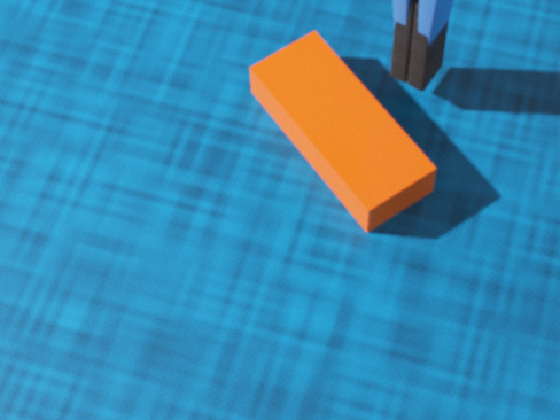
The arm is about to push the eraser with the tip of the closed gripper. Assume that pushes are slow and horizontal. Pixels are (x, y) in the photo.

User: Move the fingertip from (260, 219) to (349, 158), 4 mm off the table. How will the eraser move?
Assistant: It slides, and turns counterclockwise by about 25° (seen from above).
